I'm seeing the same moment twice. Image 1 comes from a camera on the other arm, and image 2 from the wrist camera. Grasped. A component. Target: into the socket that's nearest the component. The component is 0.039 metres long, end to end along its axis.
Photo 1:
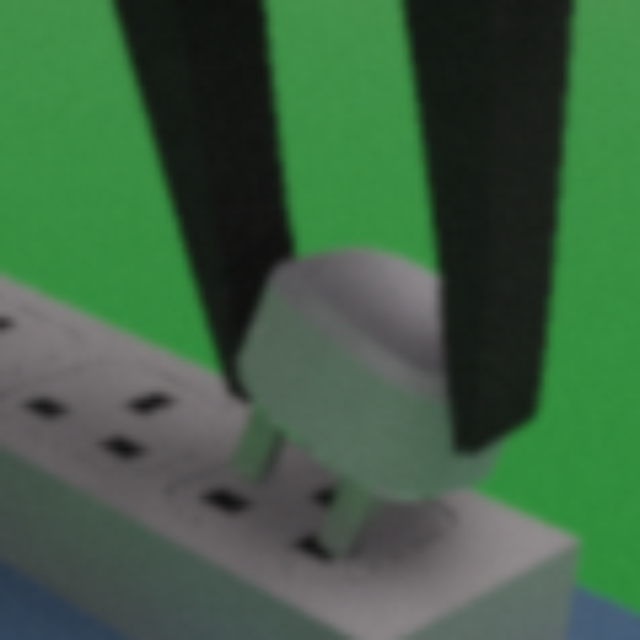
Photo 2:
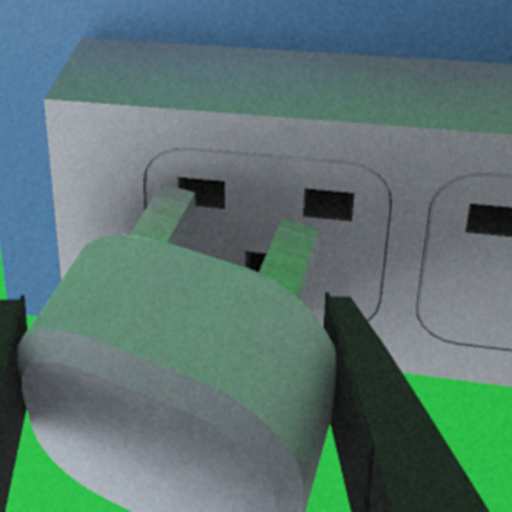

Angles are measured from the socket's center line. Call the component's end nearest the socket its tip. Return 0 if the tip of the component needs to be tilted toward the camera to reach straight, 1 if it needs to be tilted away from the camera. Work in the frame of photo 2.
1

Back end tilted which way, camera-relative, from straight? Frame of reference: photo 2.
Away from the camera.

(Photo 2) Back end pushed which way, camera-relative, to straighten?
Toward the camera.

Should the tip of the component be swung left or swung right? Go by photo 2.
It should be swung left.

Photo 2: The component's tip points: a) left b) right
b

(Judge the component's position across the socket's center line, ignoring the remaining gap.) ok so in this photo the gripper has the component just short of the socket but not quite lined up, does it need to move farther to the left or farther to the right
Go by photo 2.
farther to the right

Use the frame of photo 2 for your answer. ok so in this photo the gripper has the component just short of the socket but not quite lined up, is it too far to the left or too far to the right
too far to the left

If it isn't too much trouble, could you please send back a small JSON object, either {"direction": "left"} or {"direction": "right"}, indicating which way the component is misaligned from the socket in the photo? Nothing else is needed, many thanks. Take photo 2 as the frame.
{"direction": "left"}
